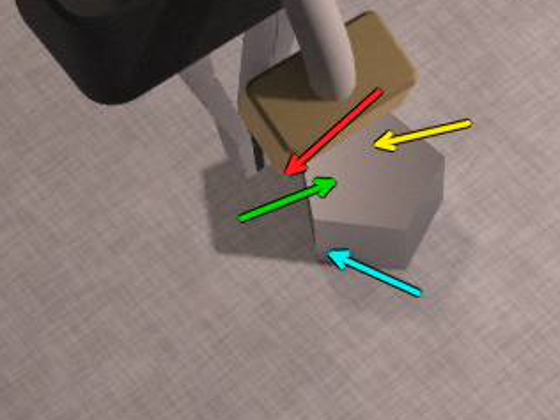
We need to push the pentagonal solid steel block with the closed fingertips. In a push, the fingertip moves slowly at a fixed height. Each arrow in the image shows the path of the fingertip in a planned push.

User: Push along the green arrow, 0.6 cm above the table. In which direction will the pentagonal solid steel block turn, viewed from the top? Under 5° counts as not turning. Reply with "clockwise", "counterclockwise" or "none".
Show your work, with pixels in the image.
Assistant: The push goes from [241, 218] to [332, 182].
In the image, it goes mostly right.
The center of mass is at [369, 191]. Projected to the push's height, it's at [369, 205].
The push's line passes above the center of mass.
Pushing right, above the center of mass, turns it clockwise.
Answer: clockwise
